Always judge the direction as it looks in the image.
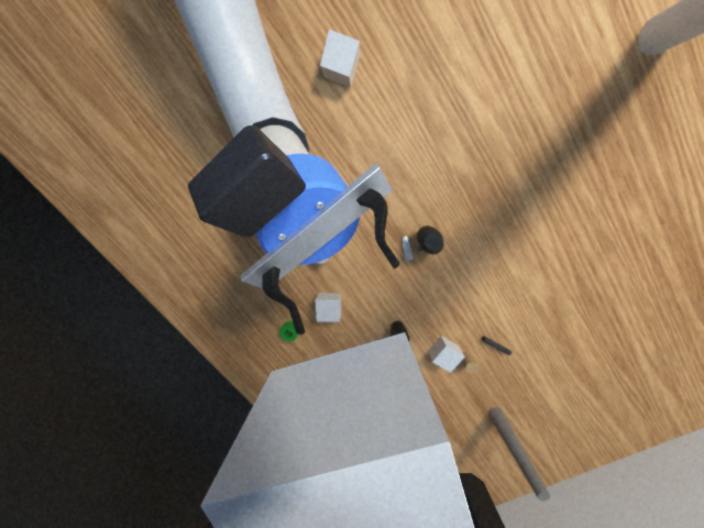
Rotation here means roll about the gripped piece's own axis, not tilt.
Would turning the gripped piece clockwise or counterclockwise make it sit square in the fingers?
clockwise
